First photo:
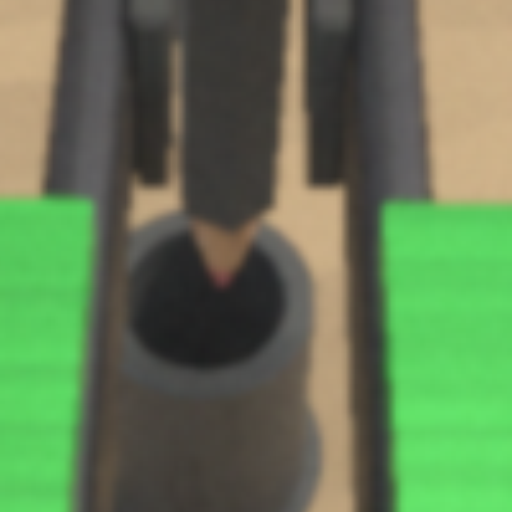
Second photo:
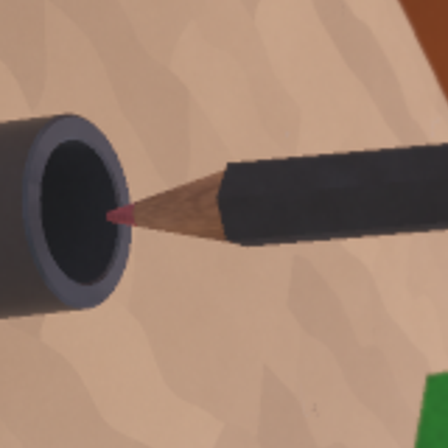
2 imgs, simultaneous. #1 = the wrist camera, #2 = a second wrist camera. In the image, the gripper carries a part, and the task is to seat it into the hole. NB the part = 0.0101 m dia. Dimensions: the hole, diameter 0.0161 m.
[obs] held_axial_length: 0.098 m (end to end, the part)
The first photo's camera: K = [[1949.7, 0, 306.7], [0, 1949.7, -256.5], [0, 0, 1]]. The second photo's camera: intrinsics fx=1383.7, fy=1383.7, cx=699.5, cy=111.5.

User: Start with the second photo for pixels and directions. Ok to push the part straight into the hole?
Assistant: Yes. It's lined up and straight, so slide it straight in.

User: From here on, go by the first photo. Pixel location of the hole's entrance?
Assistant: [204, 295]

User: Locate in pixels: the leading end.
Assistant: [222, 280]

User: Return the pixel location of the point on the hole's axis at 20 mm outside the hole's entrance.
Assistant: [205, 169]

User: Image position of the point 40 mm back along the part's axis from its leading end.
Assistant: [234, 14]

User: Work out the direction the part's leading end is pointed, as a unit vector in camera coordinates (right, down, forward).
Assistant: [-0.05, 0.74, 0.67]

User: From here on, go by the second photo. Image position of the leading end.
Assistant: [108, 216]

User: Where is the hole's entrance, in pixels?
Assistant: [83, 210]

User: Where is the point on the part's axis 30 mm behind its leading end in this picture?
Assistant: [365, 194]

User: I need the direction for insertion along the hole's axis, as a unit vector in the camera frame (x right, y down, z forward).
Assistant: [-0.99, 0.12, 0.09]

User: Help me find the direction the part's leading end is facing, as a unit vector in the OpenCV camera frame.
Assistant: [-0.99, 0.09, 0.10]

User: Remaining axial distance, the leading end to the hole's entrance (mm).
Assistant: 2.1 mm

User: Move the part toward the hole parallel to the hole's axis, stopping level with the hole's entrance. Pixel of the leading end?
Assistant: [90, 218]

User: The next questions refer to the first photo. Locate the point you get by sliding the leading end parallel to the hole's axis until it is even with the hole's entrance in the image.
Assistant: [221, 292]
